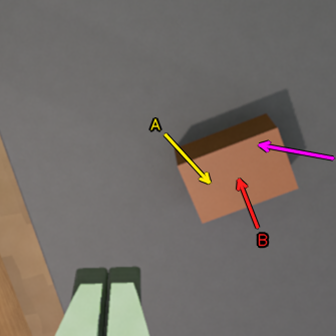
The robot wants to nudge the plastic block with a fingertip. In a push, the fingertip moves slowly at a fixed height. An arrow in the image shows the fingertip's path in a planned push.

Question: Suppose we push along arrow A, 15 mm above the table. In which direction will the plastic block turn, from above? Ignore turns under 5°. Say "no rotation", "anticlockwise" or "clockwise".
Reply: anticlockwise
